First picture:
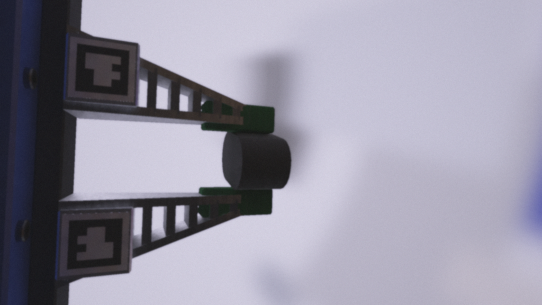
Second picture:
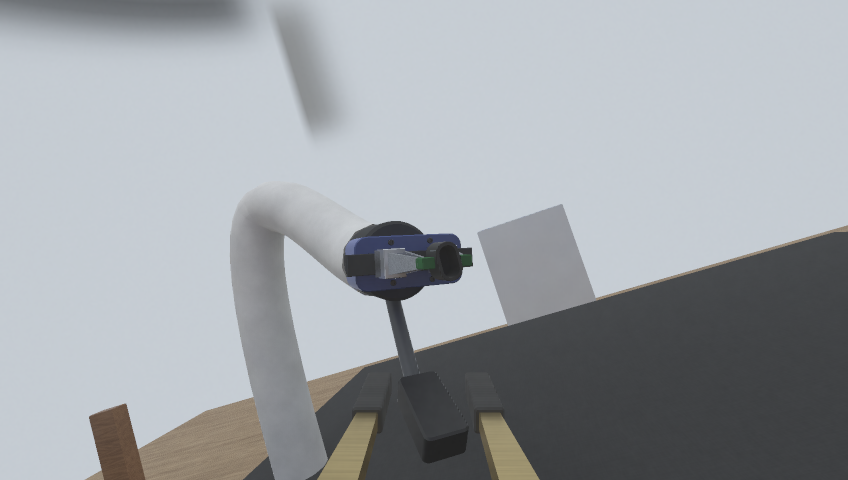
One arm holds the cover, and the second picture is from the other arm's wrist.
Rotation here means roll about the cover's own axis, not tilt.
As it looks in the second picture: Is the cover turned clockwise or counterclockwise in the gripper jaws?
counterclockwise
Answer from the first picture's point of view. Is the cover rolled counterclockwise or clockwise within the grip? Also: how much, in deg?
13° clockwise
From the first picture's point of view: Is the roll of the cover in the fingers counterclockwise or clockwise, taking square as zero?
clockwise
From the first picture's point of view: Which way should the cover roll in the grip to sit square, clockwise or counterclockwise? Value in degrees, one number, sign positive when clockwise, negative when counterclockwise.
-13
